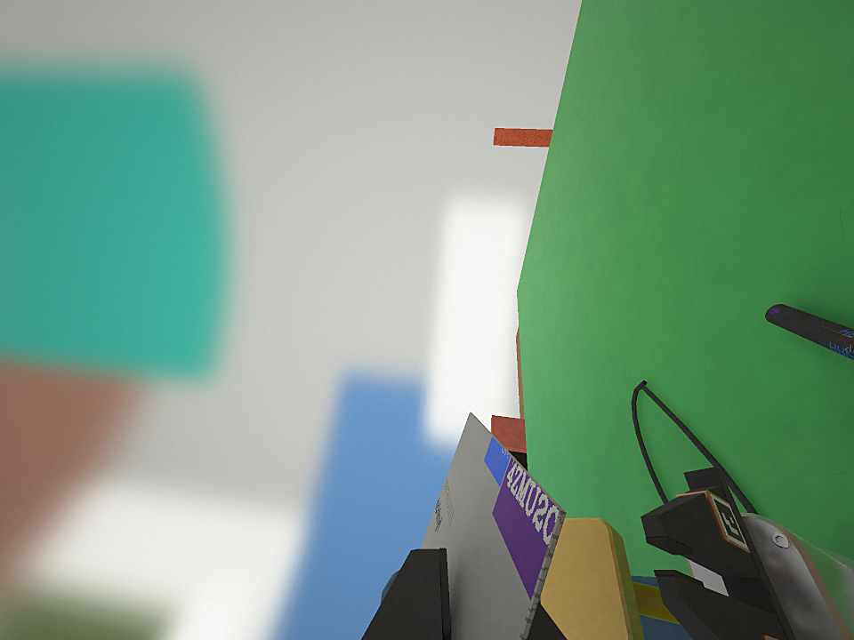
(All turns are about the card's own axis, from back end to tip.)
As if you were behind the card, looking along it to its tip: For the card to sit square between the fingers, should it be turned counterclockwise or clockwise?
counterclockwise
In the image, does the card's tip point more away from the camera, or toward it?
away
